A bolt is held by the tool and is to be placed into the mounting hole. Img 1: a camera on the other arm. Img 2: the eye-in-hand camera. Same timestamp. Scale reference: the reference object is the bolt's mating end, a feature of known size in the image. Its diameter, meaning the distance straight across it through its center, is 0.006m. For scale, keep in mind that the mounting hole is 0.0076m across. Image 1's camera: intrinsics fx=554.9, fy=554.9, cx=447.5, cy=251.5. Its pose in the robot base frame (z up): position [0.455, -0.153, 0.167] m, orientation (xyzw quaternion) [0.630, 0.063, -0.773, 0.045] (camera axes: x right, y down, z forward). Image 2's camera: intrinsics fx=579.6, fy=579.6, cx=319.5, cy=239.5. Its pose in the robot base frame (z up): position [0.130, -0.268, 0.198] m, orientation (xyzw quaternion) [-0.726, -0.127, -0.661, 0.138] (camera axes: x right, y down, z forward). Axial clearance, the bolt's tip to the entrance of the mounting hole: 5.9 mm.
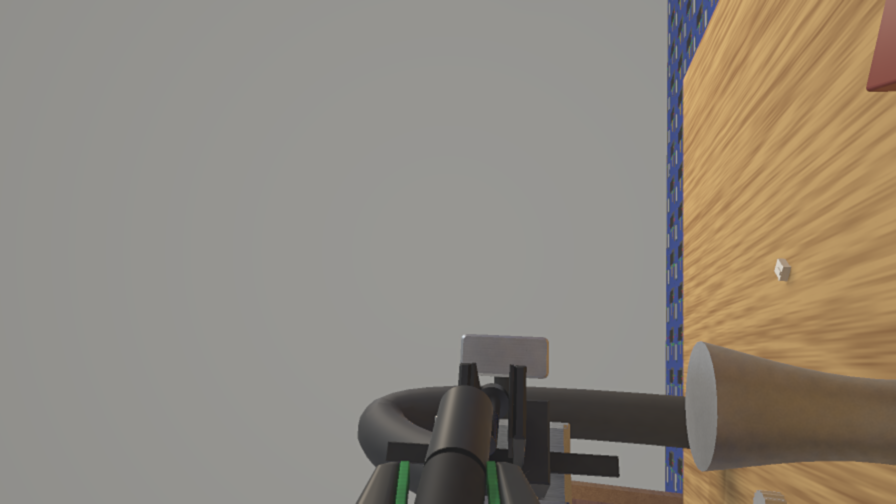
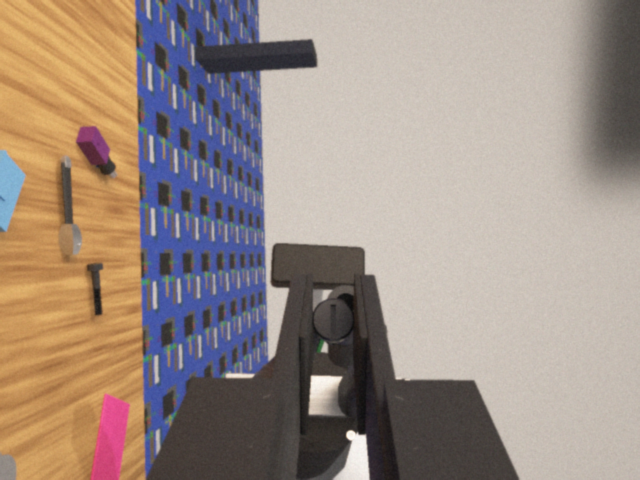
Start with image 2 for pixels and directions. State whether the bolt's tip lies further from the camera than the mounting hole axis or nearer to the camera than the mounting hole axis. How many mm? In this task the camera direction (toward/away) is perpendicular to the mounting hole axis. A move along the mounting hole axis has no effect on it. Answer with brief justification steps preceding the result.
Leading end at (332, 336), mounting hole at (345, 302)
Gap along the axis ≈ 5.9 mm
Pushed straight in, it lands at (332, 342)
Its miss has a component of 40.2 px nearer to the camera
Scale that way ≈ 2.77 px/mm
Offset = 40.2 / 2.77 = 14.5 mm
Answer: 14.5 mm nearer
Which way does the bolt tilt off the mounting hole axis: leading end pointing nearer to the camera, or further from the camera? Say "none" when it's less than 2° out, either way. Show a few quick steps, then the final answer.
Leading end at (332, 336)
30 mm back along its center line: (333, 323)
If it were straight, that would be at (332, 299)
The difference has a component of 23.1 px nearer to the camera
At about 3.35 px/mm, that's 23.1 / 3.35 = 6.9 mm
Its back end leans asin(6.9 / 30) = 13° that way, so its leading end points further from the camera
Answer: further
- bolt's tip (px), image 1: (486, 445)
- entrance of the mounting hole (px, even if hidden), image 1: (466, 409)
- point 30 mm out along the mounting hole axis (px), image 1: (475, 354)
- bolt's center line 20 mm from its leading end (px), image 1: (489, 418)
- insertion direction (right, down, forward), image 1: [-0.13, 0.28, -0.95]
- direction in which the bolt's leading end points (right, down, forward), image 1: [-0.12, 0.06, -0.99]
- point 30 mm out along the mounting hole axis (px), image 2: (348, 263)
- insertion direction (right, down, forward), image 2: [0.02, 0.49, 0.87]
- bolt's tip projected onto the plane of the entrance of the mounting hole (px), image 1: (484, 459)
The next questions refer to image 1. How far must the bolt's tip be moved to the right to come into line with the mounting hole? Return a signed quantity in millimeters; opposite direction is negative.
-6.3
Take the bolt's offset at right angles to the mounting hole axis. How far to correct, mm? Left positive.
6.3 mm
